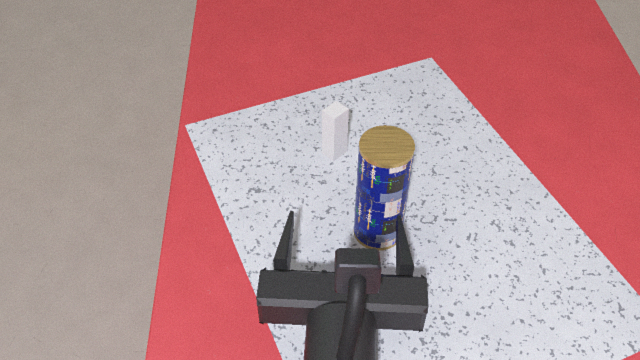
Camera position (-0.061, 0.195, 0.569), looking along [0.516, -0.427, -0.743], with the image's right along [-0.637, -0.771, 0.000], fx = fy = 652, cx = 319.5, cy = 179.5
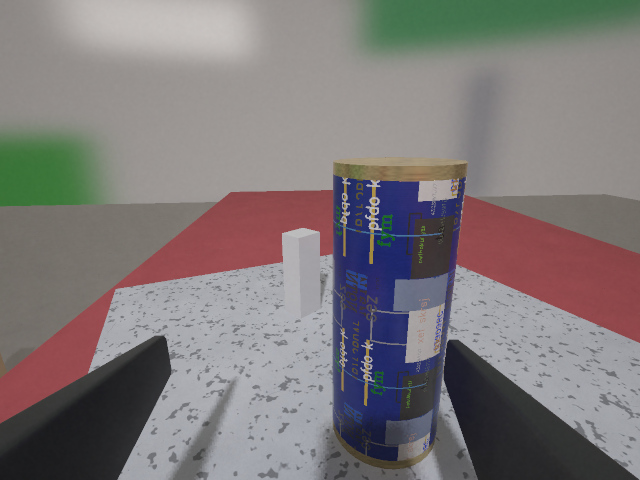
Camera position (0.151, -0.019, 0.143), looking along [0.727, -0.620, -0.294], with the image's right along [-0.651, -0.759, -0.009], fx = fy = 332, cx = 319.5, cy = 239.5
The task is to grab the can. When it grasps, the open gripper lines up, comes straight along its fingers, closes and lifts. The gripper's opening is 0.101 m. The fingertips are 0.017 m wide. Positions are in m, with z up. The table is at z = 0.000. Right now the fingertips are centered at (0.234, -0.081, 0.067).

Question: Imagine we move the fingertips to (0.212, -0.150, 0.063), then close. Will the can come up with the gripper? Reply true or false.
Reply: false

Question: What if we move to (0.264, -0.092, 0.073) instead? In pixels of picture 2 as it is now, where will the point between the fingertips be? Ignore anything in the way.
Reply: (283, 303)

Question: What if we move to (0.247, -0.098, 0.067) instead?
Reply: (317, 325)

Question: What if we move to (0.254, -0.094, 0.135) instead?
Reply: (295, 162)

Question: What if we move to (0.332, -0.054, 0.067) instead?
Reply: (150, 289)

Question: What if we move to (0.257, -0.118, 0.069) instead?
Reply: (334, 298)

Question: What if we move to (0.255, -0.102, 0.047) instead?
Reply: (313, 352)

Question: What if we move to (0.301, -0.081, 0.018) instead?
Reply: (232, 374)
